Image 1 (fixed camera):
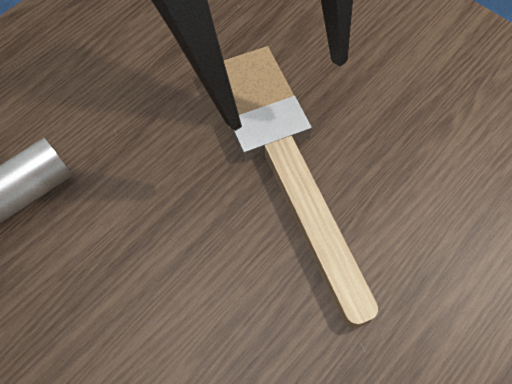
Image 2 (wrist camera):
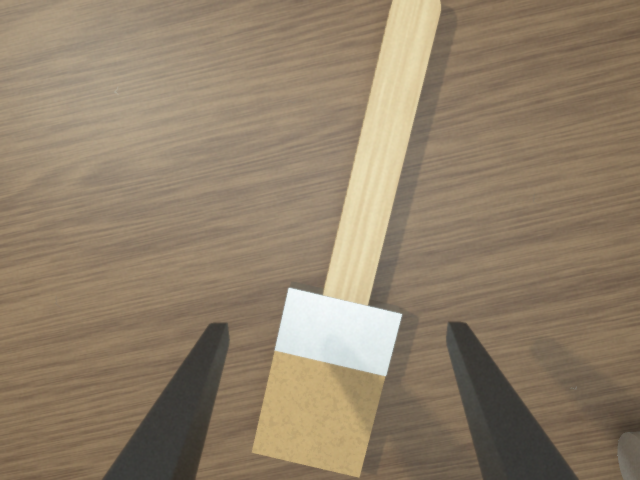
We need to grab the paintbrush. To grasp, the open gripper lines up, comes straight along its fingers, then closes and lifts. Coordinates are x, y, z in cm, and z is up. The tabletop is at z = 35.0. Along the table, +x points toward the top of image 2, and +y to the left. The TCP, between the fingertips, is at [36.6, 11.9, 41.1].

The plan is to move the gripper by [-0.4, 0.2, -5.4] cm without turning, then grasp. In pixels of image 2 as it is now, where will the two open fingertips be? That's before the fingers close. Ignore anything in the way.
[251, 301] and [412, 300]

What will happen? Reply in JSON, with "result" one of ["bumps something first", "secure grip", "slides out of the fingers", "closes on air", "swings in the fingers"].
{"result": "secure grip"}

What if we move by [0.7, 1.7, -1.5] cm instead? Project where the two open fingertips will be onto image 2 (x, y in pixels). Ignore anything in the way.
[186, 297] and [385, 296]

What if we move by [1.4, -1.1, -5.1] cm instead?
[281, 257] and [447, 256]

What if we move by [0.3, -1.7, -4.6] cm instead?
[296, 288] and [465, 287]

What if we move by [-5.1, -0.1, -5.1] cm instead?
[258, 415] and [418, 415]

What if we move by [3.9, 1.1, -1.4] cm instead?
[201, 198] and [406, 196]

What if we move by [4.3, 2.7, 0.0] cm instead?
[133, 187] and [356, 184]

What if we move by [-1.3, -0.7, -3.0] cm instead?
[264, 342] and [446, 342]
